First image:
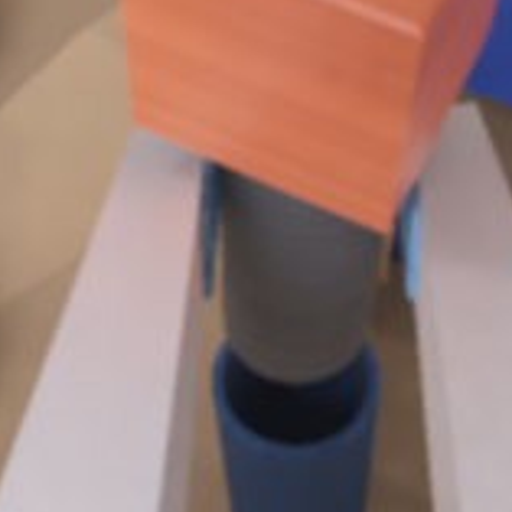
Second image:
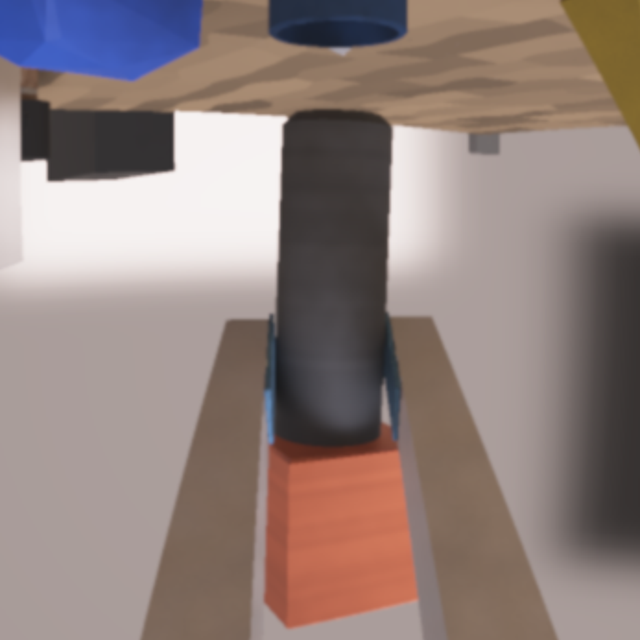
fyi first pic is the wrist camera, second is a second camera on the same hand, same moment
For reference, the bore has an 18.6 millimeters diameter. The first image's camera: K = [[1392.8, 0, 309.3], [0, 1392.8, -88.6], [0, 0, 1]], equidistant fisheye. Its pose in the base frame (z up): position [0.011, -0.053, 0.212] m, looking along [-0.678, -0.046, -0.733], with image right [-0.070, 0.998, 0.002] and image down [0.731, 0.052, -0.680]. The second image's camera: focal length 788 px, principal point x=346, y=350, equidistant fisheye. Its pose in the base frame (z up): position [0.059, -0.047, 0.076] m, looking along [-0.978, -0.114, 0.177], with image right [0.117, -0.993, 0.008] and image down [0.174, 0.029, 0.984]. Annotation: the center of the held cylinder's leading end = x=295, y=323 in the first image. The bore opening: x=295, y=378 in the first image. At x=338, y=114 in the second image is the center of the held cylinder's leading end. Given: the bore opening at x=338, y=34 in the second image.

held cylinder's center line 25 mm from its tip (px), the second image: x=332, y=275
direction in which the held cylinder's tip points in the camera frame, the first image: [-0.05, 0.68, 0.74]
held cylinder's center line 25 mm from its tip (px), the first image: x=304, y=219
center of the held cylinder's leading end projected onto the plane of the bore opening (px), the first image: x=296, y=365

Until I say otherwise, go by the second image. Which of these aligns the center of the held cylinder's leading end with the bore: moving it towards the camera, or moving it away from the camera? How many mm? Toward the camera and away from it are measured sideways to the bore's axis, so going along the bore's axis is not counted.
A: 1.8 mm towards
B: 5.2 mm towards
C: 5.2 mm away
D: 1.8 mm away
A

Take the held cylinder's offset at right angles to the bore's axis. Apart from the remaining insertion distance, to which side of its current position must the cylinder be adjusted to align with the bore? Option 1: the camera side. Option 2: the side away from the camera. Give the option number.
1
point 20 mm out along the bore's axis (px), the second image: x=339, y=162
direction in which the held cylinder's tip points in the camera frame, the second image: [0.04, -0.98, -0.17]

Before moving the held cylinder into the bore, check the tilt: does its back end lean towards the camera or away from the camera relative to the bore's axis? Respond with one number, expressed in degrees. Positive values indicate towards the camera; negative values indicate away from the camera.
+0.3
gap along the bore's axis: 12.4 mm
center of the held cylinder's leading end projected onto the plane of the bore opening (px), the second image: x=337, y=36

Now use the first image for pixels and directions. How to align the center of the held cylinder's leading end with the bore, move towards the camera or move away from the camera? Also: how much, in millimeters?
towards, 1.8 mm
